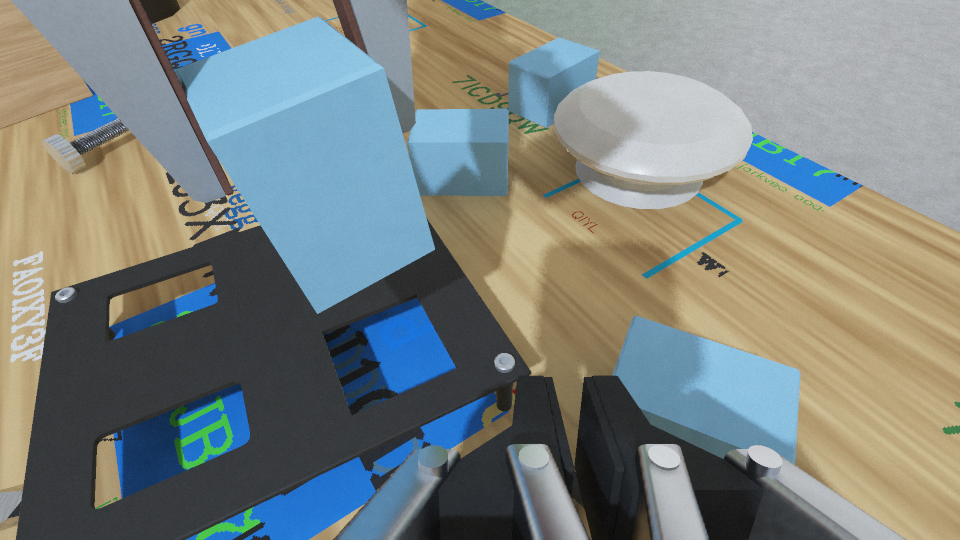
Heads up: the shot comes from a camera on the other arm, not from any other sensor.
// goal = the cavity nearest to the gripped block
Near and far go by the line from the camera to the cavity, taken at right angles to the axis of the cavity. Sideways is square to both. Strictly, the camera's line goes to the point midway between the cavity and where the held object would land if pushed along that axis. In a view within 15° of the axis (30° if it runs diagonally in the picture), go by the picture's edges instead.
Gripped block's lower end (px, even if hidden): [354, 246]
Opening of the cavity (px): [387, 348]
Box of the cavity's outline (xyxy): [321, 294, 457, 415]
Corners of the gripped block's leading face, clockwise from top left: [282, 240], [381, 192], [431, 251], [320, 312]
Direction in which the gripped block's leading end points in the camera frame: [0.13, 0.65, 0.75]
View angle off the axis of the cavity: 36°
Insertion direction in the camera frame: [0.04, 0.69, 0.72]
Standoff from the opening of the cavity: 41 mm
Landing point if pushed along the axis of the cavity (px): [384, 346]
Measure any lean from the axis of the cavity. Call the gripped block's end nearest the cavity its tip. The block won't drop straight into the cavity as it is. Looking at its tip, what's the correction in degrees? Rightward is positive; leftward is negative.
-6°
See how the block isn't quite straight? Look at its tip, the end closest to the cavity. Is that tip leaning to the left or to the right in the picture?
Right
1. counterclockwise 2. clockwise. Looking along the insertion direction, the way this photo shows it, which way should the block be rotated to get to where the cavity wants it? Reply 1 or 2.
2
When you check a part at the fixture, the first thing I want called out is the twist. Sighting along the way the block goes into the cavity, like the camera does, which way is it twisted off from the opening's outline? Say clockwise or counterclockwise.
counterclockwise
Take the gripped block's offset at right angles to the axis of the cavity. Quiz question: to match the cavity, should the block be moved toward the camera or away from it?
Toward it
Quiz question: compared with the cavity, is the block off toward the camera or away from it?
Away from it
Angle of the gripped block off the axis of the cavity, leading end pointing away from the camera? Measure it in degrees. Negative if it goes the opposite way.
0
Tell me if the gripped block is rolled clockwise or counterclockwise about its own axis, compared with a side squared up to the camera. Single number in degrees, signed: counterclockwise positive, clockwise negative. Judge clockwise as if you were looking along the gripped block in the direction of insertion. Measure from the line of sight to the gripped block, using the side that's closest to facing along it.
6
